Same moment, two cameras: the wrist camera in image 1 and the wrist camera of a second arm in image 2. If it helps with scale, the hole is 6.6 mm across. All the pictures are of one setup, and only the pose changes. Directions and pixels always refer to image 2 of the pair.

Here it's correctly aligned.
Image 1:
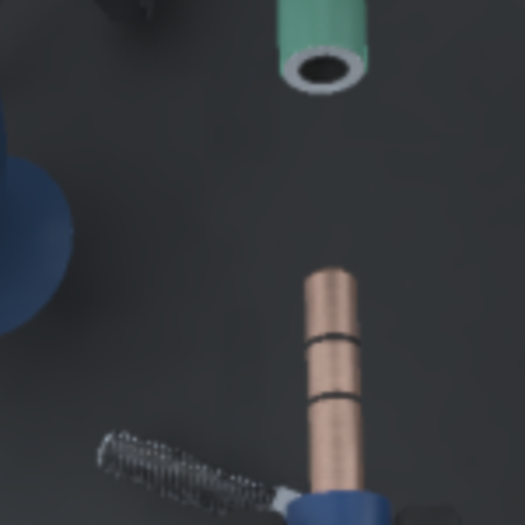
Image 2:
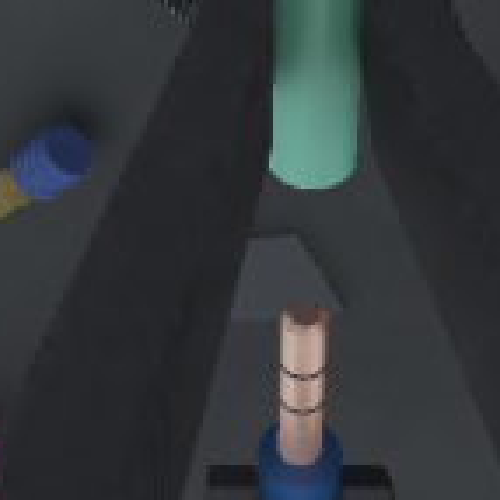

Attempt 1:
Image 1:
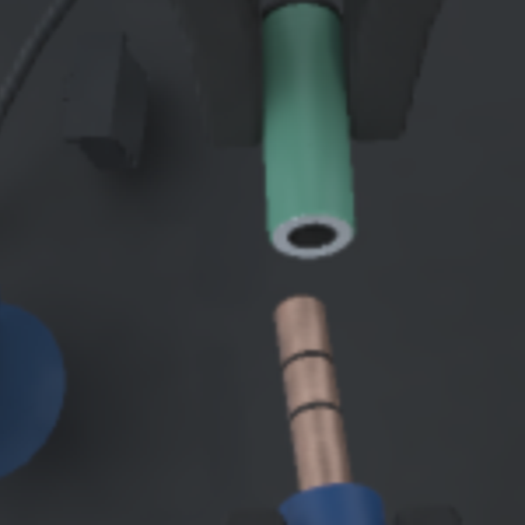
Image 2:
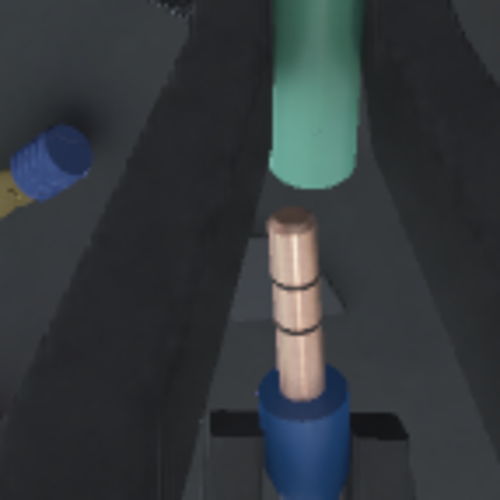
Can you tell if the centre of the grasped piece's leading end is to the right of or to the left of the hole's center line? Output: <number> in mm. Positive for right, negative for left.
-2.3

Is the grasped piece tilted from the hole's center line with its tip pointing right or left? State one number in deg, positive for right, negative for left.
-5
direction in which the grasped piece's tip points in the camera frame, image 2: [-0.07, -0.87, -0.49]

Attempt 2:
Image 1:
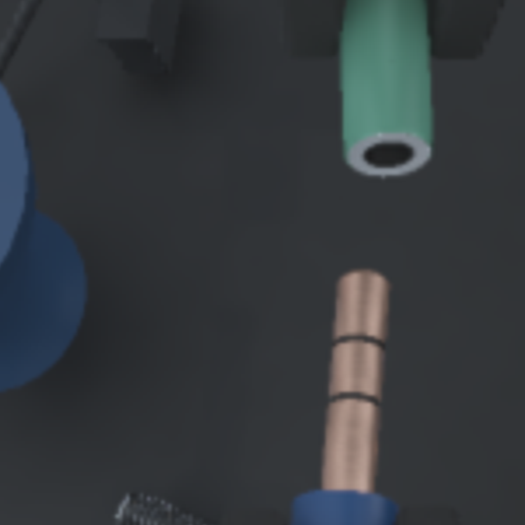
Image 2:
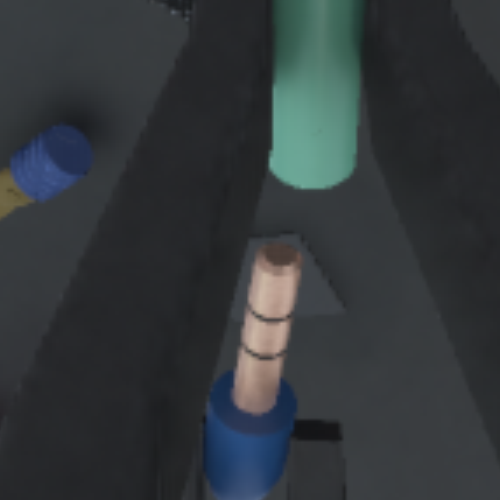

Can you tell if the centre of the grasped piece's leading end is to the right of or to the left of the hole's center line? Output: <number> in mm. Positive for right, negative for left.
-3.7

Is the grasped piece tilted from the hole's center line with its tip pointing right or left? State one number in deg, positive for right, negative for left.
6
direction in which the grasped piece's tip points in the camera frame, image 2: [0.11, -0.79, -0.61]

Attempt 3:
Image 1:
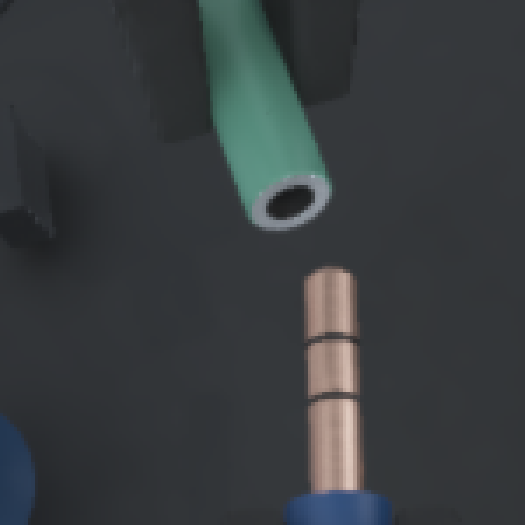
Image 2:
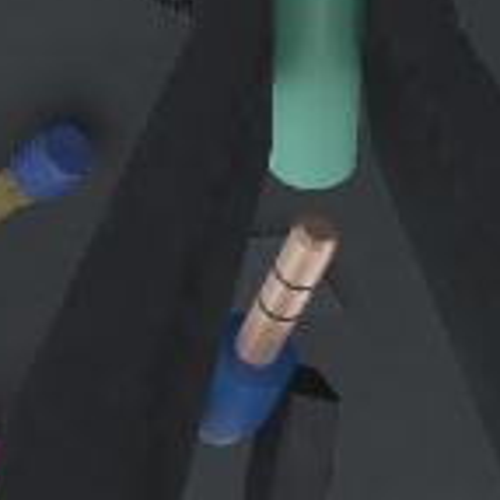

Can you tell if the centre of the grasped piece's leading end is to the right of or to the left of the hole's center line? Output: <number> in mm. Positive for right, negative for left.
1.4

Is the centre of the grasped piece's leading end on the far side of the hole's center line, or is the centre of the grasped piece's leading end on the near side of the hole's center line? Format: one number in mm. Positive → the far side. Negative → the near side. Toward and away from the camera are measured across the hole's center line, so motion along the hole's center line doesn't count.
0.0

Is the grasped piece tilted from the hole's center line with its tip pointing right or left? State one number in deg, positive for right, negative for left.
16
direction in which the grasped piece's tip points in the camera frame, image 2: [0.27, -0.67, -0.69]

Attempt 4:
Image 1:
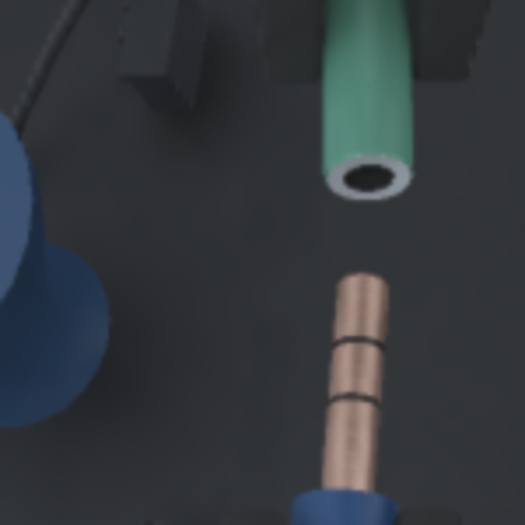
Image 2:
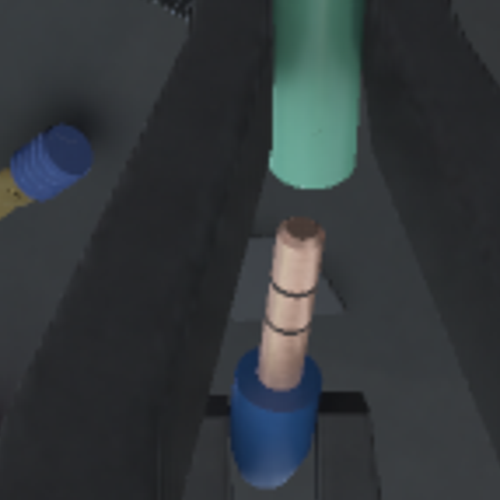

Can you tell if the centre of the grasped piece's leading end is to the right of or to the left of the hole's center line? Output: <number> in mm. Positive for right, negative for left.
-0.8

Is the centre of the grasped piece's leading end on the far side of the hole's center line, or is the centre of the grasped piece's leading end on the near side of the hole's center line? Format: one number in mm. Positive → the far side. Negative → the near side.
1.4

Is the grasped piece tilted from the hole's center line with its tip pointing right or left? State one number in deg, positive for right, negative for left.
5
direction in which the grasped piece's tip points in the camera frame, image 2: [0.09, -0.79, -0.61]

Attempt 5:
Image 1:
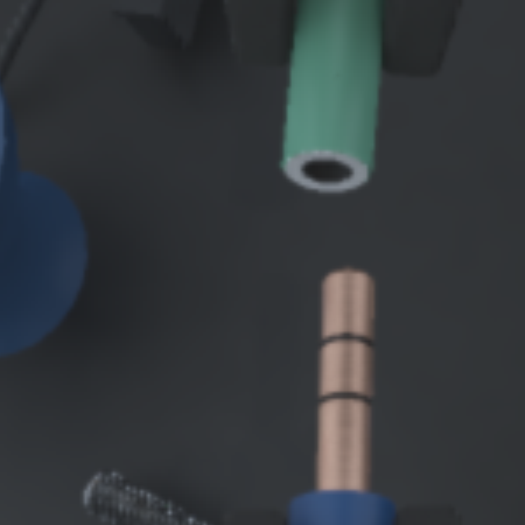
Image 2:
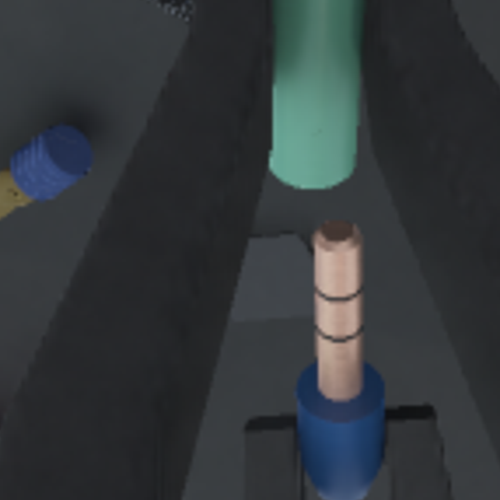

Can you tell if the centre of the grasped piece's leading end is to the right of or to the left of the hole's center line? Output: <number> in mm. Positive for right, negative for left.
3.8

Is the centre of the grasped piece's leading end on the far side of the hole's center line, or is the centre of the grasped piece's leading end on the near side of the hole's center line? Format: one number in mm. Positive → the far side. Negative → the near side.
1.2

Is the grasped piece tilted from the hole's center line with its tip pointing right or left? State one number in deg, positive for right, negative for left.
-3
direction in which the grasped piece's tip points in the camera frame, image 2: [-0.05, -0.82, -0.57]
